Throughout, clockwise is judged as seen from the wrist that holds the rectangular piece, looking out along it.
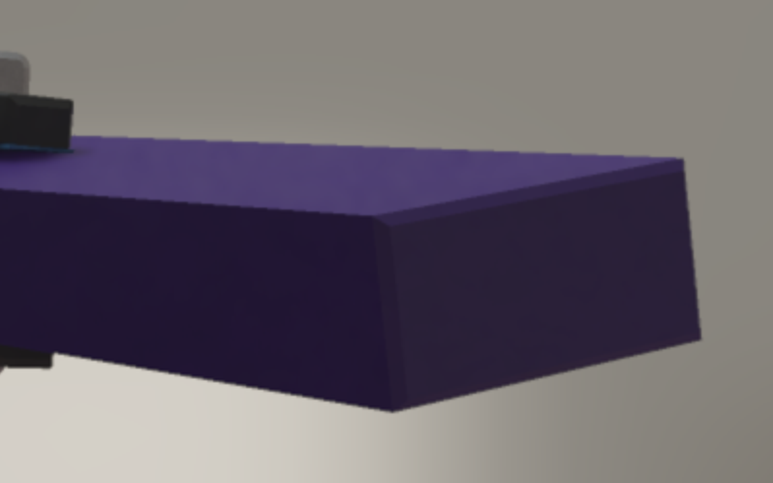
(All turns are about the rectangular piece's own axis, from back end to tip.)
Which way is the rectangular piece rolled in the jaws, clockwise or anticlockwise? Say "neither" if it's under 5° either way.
clockwise
